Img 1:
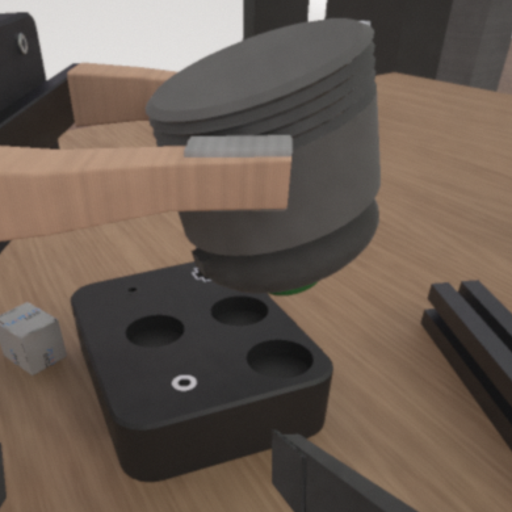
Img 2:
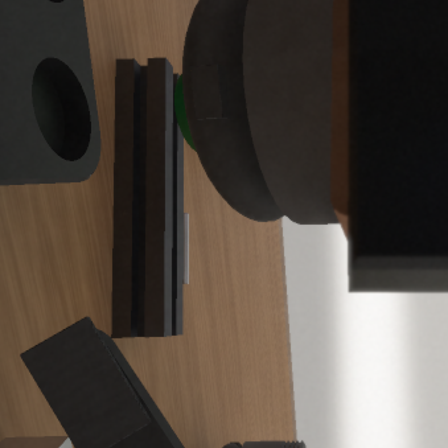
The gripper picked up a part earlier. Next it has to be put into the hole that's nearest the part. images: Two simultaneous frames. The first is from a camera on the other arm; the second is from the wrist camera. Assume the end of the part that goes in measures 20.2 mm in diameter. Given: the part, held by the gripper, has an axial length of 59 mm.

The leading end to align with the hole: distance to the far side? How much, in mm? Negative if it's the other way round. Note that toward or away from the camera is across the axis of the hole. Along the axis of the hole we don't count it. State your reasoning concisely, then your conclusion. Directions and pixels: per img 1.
Img 1: leading end at (291, 277), hole at (279, 358)
Img 2: leading end at (199, 112), hole at (64, 110)
Let g be the gap along the axis, d the offset away from img 1's camera, and s the offset to the right in img 1
s ≈ 1.6 mm
In img 1 it looks 25.0 mm out along the axis: 0.81 g + 0.59 d = 25.0
In img 2 it looks 1.3 mm across the axis (down is positive): -0.8 d + 0.6 s = 1.3
Solving: g = 31.2 mm, d = -0.4 mm
Answer: 0.4
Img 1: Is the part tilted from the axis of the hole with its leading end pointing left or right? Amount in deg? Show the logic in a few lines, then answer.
Leading end at (291, 277)
50 mm back along its center line: (258, 105)
If it were straight, that would be at (306, 91)
The difference has a component of 46.4 px left
At about 4.16 px/mm, that's 46.4 / 4.16 = 11.2 mm
Its rear end leans asin(11.2 / 50) = 13° that way, so its leading end points right
Answer: Right, 13 degrees
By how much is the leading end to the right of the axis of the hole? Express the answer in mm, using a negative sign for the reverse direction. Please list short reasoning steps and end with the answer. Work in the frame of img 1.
Leading end at (291, 277), hole at (279, 358)
Gap along the axis ≈ 31.1 mm
Pushed straight in, it lands at (284, 359)
Its miss has a component of 4.7 px right
Scale that way ≈ 2.93 px/mm
Offset = 4.7 / 2.93 = 1.6 mm
Answer: 1.6
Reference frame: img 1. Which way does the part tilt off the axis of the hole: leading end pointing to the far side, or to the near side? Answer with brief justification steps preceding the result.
If it were straight, the part would be seen about 63° from end-on
It's seen about 57° from end-on
Its rear end leans 63 - 57 = 6° to the near side, so its leading end points to the far side
Answer: Far side
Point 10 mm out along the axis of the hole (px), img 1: (281, 333)
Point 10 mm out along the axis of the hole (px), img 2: (106, 109)
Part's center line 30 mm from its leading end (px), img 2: (319, 102)
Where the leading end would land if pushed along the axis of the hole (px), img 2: (68, 116)
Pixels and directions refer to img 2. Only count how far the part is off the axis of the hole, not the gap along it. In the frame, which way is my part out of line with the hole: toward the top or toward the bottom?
bottom
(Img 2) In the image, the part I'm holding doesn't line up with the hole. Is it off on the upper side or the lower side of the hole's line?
lower
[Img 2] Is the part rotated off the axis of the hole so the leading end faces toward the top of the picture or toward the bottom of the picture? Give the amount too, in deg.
Down, 3 degrees
